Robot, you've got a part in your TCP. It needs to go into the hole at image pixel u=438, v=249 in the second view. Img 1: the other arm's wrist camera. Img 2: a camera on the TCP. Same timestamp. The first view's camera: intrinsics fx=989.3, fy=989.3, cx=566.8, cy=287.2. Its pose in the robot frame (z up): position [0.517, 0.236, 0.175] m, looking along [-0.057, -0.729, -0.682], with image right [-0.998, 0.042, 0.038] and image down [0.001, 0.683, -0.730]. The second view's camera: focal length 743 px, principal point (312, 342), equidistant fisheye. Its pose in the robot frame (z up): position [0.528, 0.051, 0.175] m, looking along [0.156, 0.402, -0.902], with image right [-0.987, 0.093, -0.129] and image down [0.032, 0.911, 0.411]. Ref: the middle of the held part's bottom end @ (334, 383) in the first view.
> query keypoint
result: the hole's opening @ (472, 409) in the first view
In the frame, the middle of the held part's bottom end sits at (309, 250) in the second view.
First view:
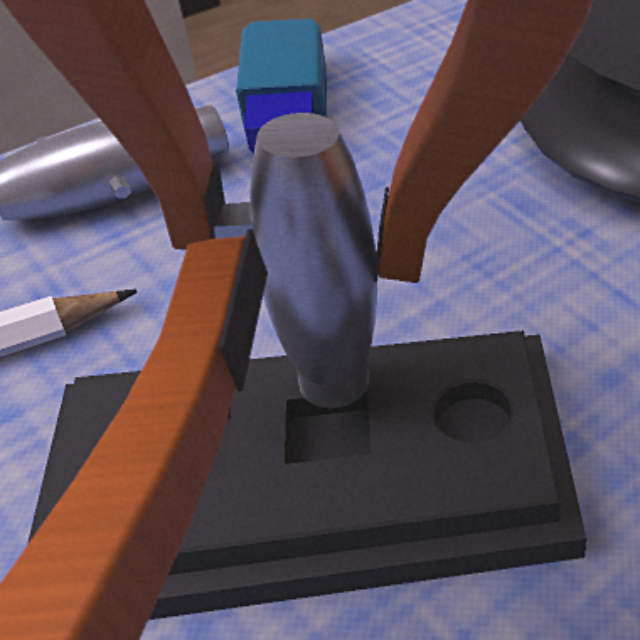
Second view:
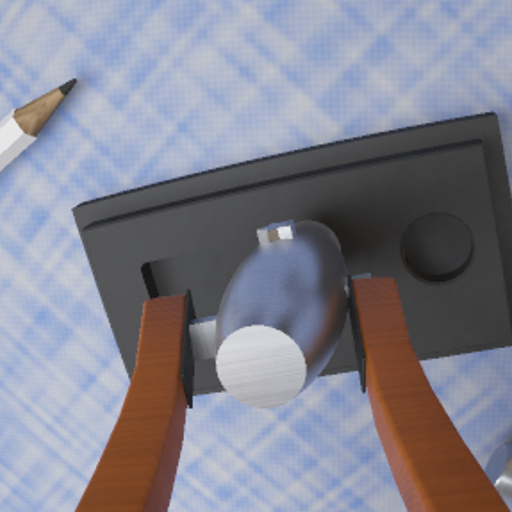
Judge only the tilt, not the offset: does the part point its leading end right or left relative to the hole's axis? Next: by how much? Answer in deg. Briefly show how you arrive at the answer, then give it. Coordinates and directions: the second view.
Leading end at (309, 250)
50 mm back along its center line: (272, 338)
If it were straight, that would be at (267, 344)
The difference has a component of 4.7 px right
At about 6.28 px/mm, that's 4.7 / 6.28 = 0.7 mm
Its back end leans asin(0.7 / 50) = 1° that way, so its leading end points left
So: left, 1 degree
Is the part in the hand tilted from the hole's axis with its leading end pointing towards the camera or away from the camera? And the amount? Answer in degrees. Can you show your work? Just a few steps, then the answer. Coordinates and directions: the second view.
Leading end at (309, 250)
50 mm back along its center line: (272, 338)
If it were straight, that would be at (267, 344)
The difference has a component of 6.7 px towards the camera
At about 5.7 px/mm, that's 6.7 / 5.7 = 1.2 mm
Its back end leans asin(1.2 / 50) = 1° that way, so its leading end points away from the camera
So: away, 1 degree
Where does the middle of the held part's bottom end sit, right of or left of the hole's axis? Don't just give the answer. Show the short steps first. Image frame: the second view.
Leading end at (309, 250), hole at (438, 249)
Gap along the axis ≈ 5.4 mm
Pushed straight in, it lands at (312, 243)
Its miss has a component of 125.3 px left
Scale that way ≈ 4.44 px/mm
Offset = 125.3 / 4.44 = 28.2 mm
So: left
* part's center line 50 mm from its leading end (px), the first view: (306, 187)
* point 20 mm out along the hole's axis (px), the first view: (470, 343)
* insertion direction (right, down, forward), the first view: [-0.04, 0.73, 0.68]
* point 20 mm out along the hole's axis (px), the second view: (441, 279)
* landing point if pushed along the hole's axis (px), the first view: (338, 400)
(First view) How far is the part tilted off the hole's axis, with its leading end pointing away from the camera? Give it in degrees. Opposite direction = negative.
-1
